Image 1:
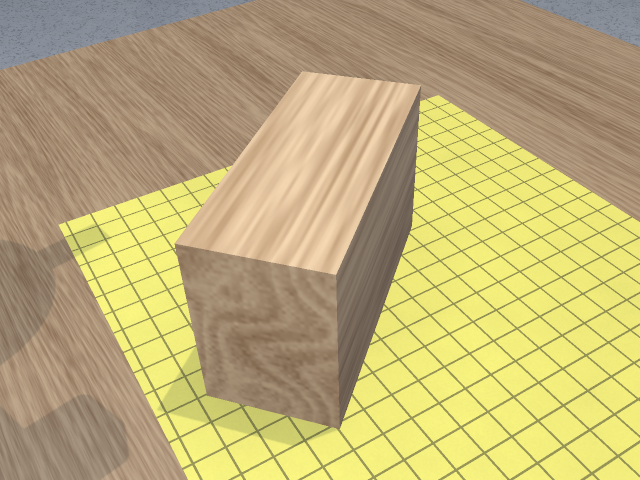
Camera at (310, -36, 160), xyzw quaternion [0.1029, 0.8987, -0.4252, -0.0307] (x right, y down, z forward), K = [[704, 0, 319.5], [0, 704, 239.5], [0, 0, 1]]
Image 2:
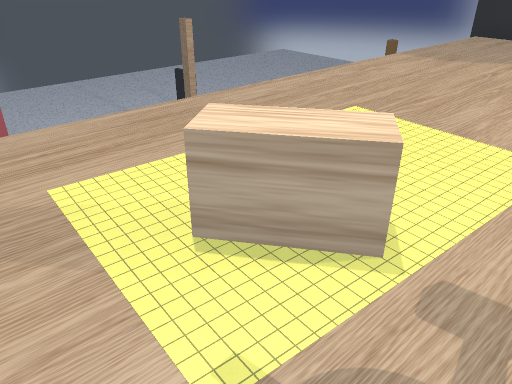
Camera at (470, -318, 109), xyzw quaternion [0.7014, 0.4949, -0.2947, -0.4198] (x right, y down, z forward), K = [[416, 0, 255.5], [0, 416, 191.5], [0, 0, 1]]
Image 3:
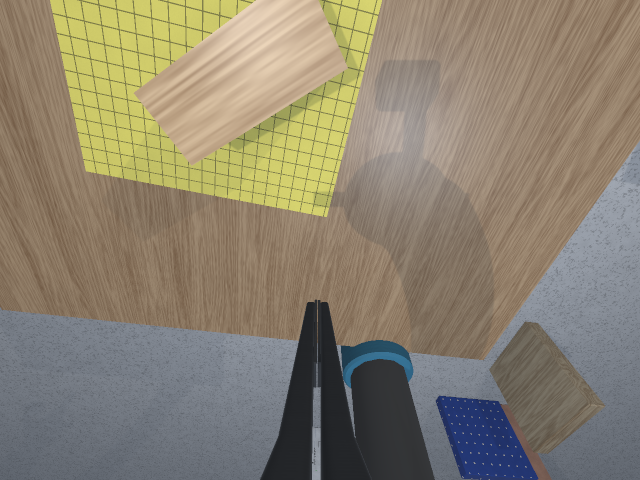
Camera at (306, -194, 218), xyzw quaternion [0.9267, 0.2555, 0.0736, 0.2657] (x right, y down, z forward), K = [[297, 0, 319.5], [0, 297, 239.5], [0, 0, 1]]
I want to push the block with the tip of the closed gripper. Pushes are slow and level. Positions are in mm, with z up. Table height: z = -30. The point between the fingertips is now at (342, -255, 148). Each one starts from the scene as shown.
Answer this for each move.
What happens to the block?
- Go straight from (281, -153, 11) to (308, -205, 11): It slides, and turns clockwise by about 25° (seen from above).
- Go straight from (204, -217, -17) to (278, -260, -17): It slides, and turns counterclockwise by about 50° (seen from above).
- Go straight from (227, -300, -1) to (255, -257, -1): It slides along with almost no turn.
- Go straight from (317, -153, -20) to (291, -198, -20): It slides along with almost no turn.
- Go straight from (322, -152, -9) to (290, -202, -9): It slides along with almost no turn.
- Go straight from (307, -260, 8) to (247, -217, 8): It slides, and turns clockwise by about 50° (seen from above).
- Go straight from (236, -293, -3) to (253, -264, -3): It slides along with almost no turn.
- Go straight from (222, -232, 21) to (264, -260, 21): It slides, and turns counterclockwise by about 30° (seen from above).
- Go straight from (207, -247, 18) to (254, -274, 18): It slides, and turns counterclockwise by about 25° (seen from above).
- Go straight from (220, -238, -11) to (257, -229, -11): It slides, and turns counterclockwise by about 15° (seen from above).
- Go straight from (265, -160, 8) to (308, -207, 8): It slides, and turns clockwise by about 40° (seen from above).
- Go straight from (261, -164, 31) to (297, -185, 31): It slides, and turns clockwise by about 20° (seen from above).
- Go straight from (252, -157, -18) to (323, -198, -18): It slides, and turns clockwise by about 50° (seen from above).
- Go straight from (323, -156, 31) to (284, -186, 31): It slides, and turns counterclockwise by about 10° (seen from above).
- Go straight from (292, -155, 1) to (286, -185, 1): It slides along with almost no turn.
